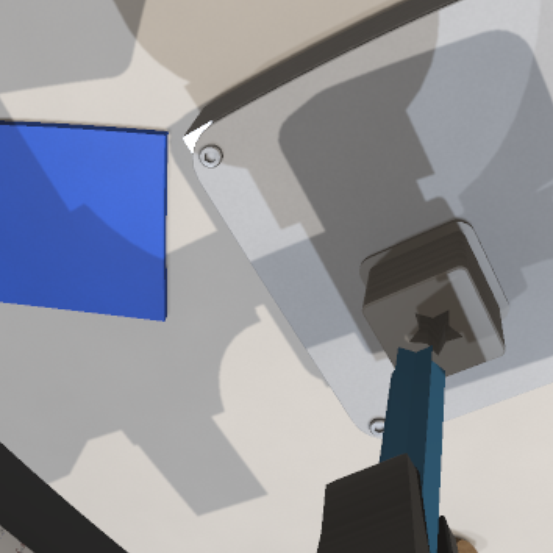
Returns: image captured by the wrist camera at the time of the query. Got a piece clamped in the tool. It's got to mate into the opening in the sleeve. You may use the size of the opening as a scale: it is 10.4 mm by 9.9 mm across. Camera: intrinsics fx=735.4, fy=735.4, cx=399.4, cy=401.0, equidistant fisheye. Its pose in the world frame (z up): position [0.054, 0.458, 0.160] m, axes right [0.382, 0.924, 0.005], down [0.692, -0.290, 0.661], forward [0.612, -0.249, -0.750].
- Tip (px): (417, 365)
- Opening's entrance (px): (434, 331)
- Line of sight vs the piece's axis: 36°
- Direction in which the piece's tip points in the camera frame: [0.07, -0.63, 0.77]
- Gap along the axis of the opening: 9.6 mm
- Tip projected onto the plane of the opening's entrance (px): (418, 337)
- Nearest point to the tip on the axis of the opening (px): (434, 359)
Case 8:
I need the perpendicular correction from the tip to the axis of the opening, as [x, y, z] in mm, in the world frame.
[-0.1, 3.3, 0.0]
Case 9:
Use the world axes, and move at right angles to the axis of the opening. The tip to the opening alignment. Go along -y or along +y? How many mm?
+y, 3.3 mm
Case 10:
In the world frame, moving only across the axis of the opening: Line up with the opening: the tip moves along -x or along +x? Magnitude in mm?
-x, 0.1 mm
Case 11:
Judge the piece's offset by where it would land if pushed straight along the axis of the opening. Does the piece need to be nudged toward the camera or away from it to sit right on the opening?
Toward it
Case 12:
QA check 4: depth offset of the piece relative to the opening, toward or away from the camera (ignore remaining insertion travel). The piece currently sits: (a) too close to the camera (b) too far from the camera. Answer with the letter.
b
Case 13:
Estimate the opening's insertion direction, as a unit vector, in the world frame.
[0.11, 0.01, -0.99]
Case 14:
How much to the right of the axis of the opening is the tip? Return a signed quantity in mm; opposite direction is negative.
-3.0
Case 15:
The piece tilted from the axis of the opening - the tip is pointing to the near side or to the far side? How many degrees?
Near side, 3°
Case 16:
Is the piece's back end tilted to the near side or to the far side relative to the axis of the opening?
Far side
